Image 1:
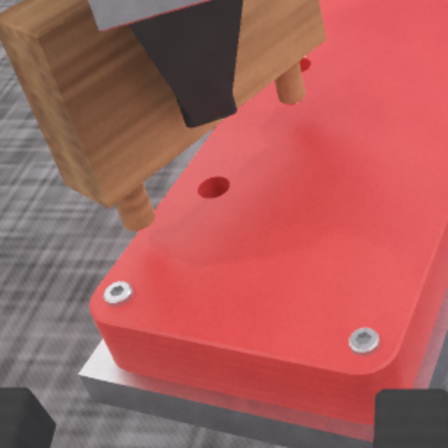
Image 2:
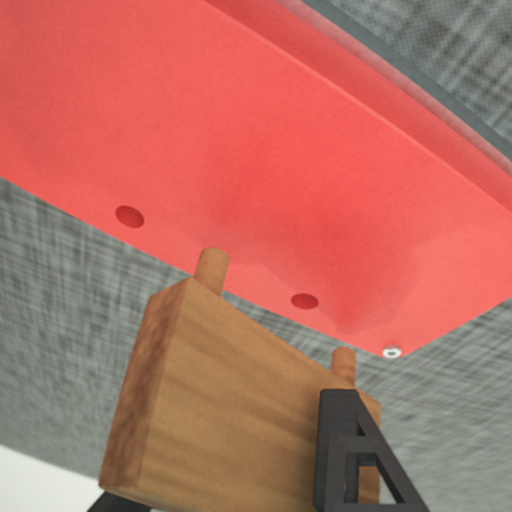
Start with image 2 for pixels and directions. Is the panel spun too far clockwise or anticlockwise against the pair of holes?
clockwise

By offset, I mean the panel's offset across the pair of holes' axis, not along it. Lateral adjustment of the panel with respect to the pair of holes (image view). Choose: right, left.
Left

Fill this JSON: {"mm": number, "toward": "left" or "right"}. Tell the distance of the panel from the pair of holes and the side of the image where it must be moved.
{"mm": 15.7, "toward": "left"}

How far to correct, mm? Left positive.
15.7 mm

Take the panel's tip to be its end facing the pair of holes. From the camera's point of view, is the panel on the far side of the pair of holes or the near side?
The far side

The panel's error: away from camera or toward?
Away from the camera.

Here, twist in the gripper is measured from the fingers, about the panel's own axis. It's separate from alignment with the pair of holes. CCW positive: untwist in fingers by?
-31°
